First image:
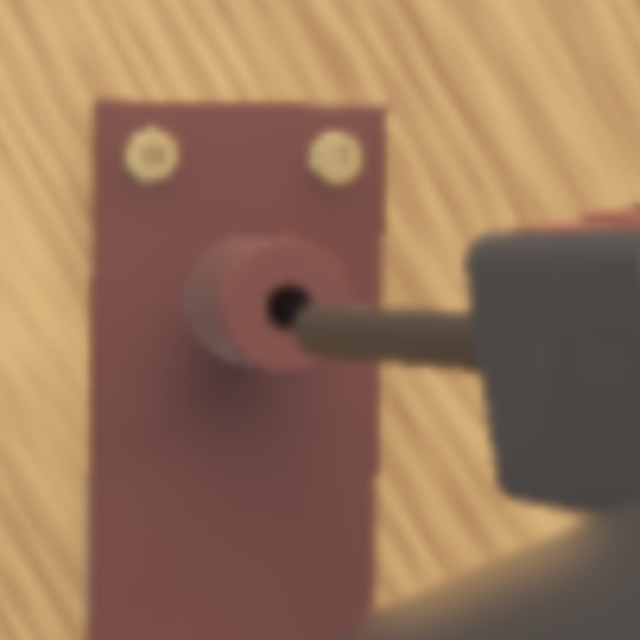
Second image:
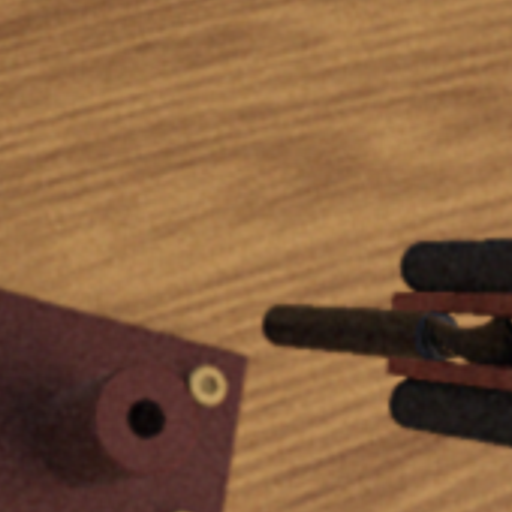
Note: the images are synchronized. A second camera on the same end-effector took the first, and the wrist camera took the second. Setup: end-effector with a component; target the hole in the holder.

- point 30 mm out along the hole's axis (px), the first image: (380, 325)
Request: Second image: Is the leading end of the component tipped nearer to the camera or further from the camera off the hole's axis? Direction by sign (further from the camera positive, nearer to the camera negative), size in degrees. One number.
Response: 5
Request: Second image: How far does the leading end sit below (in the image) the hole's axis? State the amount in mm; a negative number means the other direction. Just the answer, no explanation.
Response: -4.5
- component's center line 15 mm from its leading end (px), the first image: (414, 337)
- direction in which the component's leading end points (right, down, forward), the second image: [-0.29, -0.05, 0.96]
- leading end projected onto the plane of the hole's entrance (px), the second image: (151, 373)
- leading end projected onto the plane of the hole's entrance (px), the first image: (233, 311)
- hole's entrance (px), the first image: (289, 307)
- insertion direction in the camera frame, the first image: [-0.09, -0.07, 0.99]
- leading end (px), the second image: (279, 325)
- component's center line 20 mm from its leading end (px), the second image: (391, 333)
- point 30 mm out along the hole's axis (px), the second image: (271, 379)
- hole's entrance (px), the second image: (146, 418)
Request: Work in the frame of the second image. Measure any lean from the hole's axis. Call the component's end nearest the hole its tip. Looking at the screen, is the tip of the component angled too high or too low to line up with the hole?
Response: Too high
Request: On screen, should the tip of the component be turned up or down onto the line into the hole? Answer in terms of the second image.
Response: down
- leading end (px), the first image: (315, 330)
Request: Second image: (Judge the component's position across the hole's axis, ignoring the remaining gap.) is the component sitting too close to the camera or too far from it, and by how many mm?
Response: too far from the camera, 2.3 mm
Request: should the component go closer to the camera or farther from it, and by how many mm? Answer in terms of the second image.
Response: closer to the camera, 2.3 mm
